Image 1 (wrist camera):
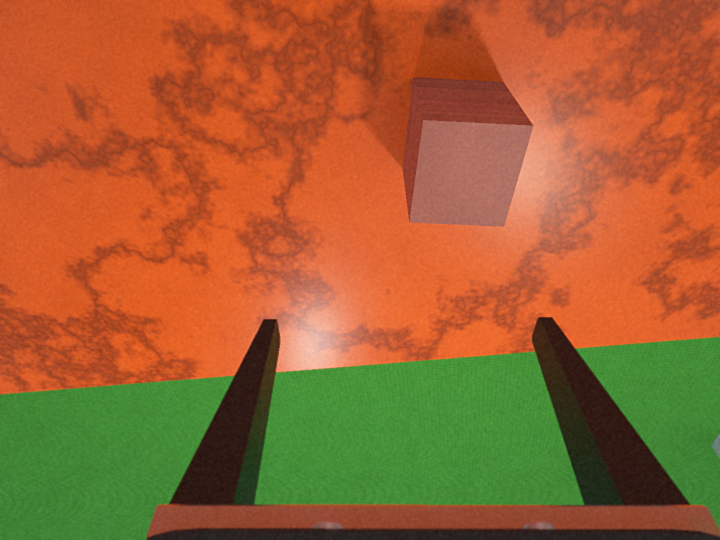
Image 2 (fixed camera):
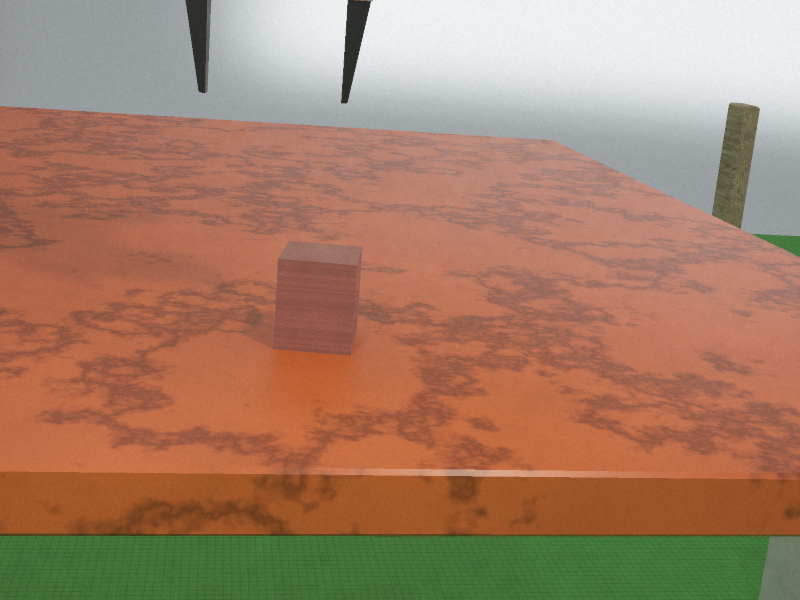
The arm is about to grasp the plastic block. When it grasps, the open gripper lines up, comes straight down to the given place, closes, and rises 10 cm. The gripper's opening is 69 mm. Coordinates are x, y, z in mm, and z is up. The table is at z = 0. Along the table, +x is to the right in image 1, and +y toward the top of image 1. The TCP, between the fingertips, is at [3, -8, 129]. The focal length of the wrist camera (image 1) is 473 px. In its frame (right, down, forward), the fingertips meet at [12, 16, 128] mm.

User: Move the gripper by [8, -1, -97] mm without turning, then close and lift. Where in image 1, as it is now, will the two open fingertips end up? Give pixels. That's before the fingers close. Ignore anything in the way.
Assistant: [330, 166] and [491, 164]

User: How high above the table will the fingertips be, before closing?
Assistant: 32 mm

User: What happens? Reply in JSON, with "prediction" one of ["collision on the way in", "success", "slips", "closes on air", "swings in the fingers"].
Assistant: {"prediction": "collision on the way in"}
